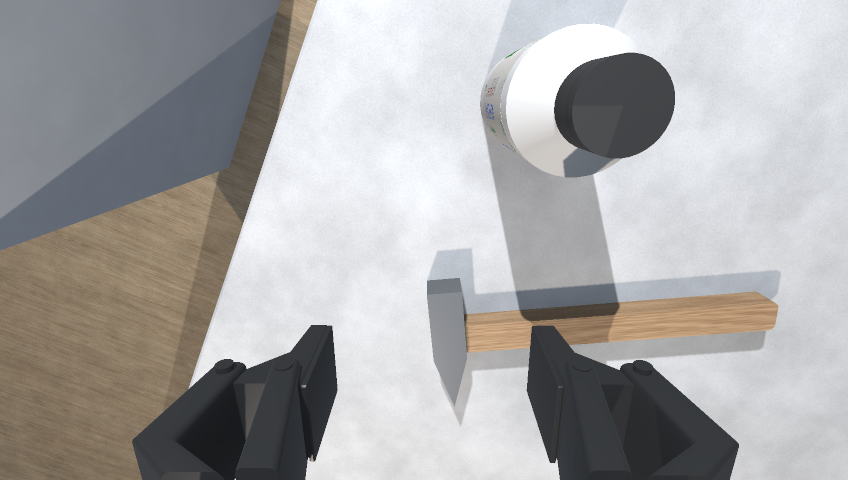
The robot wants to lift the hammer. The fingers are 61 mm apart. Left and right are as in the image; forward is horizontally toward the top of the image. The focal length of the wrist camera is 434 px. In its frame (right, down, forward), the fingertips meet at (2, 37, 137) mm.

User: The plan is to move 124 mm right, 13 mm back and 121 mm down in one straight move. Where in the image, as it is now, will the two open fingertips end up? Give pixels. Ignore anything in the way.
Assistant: (591, 260) and (696, 260)

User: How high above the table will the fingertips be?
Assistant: 11 mm

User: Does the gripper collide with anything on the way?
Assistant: No

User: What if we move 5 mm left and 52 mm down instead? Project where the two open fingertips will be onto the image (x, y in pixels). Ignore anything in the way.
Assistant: (348, 288) and (490, 288)

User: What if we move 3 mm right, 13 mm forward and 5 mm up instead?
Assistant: (339, 330) and (545, 331)

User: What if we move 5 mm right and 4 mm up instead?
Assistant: (348, 365) and (547, 366)

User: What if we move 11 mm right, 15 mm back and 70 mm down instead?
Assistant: (391, 301) and (518, 301)

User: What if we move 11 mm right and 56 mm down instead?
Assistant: (386, 285) and (525, 285)

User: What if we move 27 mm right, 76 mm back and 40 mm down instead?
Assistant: (422, 451) and (556, 452)

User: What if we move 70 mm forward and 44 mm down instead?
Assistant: (348, 120) and (517, 119)
